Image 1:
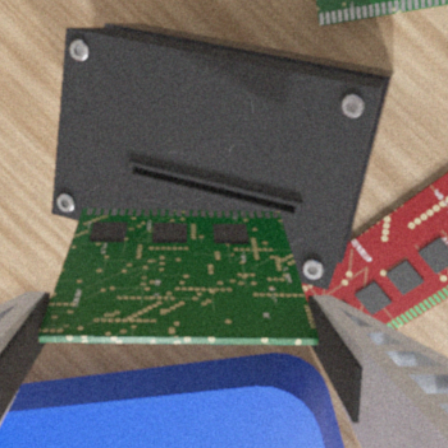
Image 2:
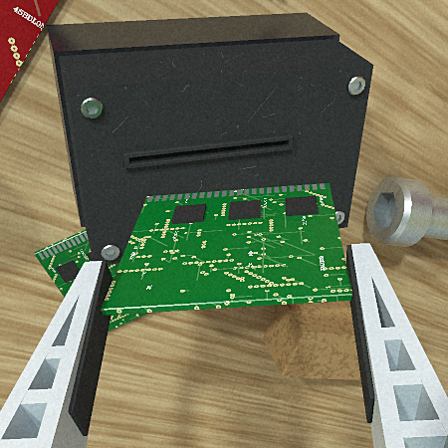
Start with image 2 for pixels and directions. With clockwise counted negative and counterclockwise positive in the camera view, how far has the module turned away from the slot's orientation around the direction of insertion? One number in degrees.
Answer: +7°
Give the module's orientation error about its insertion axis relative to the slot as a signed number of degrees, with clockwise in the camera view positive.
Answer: -7°
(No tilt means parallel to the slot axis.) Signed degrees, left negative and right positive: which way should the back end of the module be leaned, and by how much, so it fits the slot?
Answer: +20°
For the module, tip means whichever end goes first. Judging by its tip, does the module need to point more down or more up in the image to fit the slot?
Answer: up
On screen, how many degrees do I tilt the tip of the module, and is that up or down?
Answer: 6°, up
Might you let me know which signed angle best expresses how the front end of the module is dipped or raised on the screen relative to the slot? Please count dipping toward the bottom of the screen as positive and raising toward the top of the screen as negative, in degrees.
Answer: +6°
